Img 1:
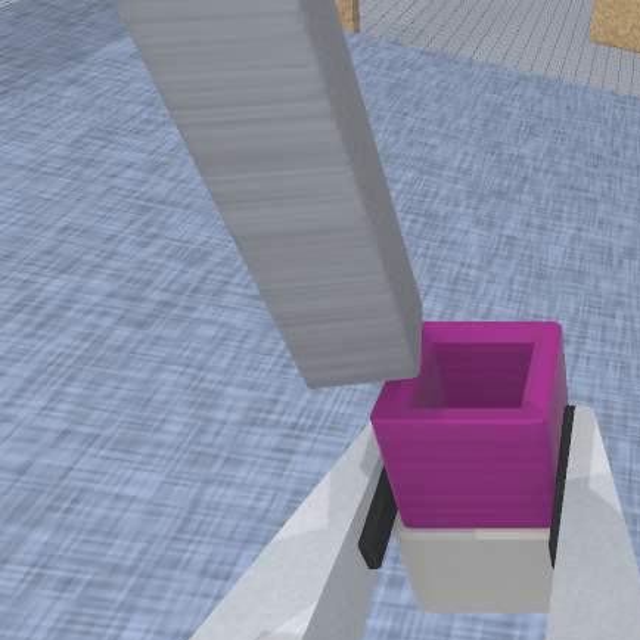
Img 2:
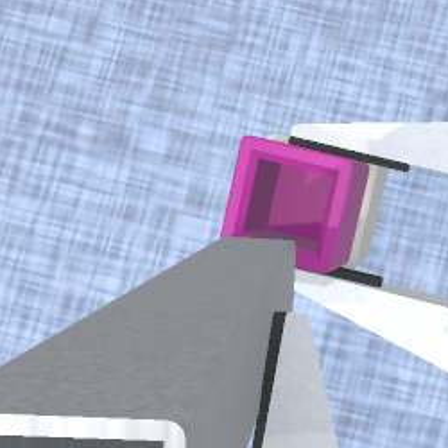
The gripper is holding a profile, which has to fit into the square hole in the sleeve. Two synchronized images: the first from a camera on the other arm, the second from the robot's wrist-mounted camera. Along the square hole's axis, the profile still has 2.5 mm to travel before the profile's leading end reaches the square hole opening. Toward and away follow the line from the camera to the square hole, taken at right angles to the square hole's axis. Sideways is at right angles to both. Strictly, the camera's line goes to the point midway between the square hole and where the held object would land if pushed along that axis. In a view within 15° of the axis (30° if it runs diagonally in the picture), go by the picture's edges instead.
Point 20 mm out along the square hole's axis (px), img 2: (257, 206)
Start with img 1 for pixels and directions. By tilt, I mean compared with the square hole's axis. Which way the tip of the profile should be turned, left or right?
It should be turned to the left.
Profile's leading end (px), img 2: (256, 276)
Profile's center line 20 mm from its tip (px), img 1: (323, 230)
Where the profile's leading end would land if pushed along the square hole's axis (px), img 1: (371, 357)
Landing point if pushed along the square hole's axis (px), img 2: (259, 274)
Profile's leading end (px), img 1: (367, 343)
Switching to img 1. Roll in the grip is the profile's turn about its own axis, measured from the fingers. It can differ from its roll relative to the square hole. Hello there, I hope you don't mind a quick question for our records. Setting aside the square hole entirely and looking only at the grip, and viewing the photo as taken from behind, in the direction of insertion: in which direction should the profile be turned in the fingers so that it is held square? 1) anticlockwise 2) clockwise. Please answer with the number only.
1
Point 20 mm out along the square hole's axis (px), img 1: (449, 239)
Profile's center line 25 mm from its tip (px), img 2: (243, 293)
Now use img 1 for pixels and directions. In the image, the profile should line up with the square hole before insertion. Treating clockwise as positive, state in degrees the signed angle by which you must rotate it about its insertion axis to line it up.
+9.9°
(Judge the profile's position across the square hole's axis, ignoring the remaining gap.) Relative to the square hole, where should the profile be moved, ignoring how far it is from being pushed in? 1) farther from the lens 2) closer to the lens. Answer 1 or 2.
2
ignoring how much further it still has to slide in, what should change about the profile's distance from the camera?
make it closer
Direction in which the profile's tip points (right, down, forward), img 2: [-0.08, -0.11, 0.99]
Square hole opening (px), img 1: (472, 366)
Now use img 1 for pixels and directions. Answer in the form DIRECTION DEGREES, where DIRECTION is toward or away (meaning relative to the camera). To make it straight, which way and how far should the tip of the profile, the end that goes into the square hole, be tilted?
toward 10.3
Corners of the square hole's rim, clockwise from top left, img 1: (431, 334), (533, 334), (519, 401), (404, 401)
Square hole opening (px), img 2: (285, 204)
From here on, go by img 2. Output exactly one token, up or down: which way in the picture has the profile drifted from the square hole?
down
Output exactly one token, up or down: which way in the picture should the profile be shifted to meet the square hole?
up
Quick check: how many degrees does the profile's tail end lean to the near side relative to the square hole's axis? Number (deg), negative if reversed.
10.1
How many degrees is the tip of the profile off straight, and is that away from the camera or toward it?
10.1°, away from the camera
